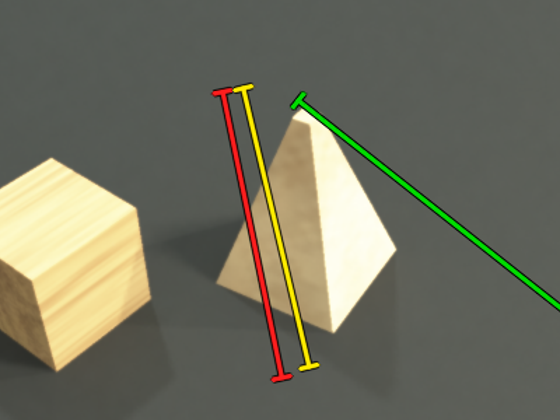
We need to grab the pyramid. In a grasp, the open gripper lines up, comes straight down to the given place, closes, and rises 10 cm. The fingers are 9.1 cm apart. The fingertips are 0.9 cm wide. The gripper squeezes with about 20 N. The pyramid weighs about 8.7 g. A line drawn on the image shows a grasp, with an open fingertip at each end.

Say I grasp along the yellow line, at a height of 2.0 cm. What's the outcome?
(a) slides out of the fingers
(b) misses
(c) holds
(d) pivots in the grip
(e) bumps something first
a
